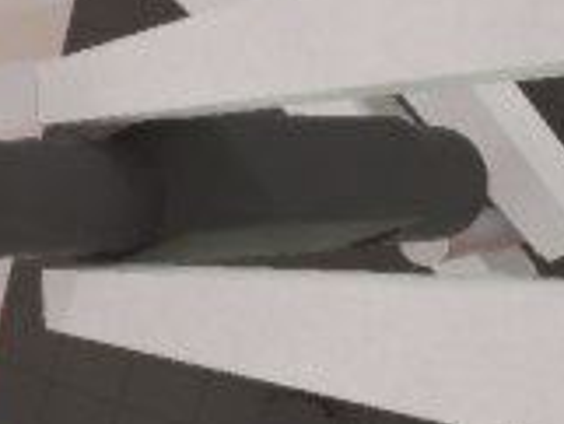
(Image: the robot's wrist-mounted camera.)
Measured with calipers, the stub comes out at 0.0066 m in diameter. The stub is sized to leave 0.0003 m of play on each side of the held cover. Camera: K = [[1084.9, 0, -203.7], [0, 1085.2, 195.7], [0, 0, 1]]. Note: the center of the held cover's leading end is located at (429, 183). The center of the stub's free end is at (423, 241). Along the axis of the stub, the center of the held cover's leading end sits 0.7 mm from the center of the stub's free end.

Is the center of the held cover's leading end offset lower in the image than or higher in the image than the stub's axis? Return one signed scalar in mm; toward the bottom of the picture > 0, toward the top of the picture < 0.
-7
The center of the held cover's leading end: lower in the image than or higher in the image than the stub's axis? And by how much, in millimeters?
Higher, 7 mm
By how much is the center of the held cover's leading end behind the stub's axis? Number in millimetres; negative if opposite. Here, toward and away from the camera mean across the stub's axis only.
-3
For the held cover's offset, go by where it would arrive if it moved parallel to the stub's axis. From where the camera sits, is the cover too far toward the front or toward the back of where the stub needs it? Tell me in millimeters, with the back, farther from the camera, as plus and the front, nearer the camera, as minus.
-3 mm
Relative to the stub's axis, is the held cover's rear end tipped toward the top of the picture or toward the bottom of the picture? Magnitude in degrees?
Up, 4 degrees
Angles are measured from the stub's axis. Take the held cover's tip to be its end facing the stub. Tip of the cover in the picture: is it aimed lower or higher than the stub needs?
lower
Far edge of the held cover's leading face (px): (375, 194)
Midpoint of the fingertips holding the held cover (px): (68, 196)
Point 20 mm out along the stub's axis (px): (330, 260)
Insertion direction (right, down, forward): [0.86, -0.10, 0.50]
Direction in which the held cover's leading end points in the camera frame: [0.87, -0.03, 0.50]
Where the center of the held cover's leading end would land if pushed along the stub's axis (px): (432, 182)
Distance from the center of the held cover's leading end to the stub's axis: 8 mm
